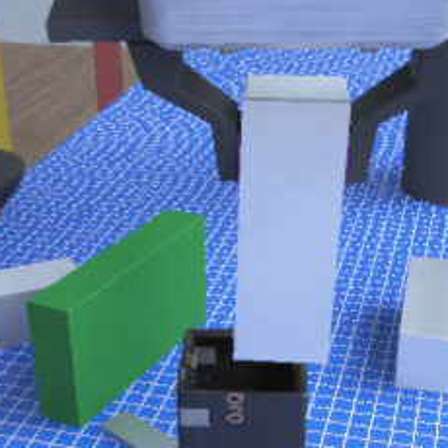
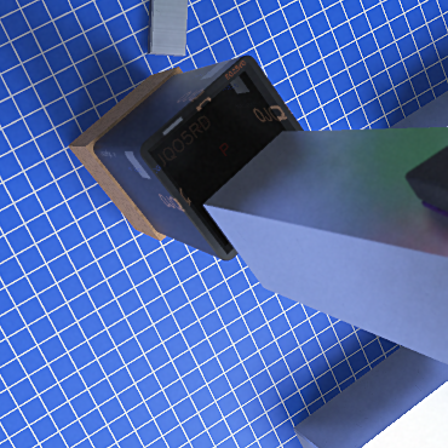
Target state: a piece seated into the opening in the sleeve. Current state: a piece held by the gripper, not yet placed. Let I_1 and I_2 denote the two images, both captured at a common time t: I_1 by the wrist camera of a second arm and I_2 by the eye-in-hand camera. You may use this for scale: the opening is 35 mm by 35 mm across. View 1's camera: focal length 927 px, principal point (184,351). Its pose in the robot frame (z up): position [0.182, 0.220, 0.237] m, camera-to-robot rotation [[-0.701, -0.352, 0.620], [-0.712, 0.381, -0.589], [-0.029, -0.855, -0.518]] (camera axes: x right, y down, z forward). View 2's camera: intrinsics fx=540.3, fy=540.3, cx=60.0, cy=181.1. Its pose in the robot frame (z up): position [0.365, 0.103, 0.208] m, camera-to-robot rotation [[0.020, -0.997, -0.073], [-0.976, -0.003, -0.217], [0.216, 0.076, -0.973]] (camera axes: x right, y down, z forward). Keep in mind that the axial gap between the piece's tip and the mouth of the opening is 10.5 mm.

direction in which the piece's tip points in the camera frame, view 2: [-0.26, -0.07, 0.96]

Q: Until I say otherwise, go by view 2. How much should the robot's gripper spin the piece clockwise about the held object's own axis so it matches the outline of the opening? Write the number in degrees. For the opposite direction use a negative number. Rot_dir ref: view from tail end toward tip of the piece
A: -1
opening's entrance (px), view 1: (243,359)
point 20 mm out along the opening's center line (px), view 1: (243,307)
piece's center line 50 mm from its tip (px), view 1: (289,194)
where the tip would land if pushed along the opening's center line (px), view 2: (248,205)

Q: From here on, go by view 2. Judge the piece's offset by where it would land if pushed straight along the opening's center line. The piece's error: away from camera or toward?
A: Away from the camera.

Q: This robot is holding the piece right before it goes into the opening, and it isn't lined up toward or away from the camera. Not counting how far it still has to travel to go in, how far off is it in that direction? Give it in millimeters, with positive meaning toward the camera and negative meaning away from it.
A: -5.6 mm
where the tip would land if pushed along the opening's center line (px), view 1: (279,368)
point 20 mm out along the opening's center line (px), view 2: (282,162)
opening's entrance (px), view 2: (237,159)
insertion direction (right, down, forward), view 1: [0.03, 0.85, 0.52]
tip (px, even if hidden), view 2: (271,209)
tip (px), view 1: (280,341)

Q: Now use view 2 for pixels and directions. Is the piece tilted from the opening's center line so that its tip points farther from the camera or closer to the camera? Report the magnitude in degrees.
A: closer, 3°

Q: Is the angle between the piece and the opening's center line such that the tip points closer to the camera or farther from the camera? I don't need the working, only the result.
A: closer
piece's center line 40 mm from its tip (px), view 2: (405,235)
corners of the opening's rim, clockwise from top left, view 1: (195,332), (294,334), (296,389), (187,387)

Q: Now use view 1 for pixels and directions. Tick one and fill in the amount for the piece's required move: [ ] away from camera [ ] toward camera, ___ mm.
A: Away from camera, 5.4 mm

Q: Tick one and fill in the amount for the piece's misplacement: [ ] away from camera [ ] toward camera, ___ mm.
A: Toward camera, 5.4 mm
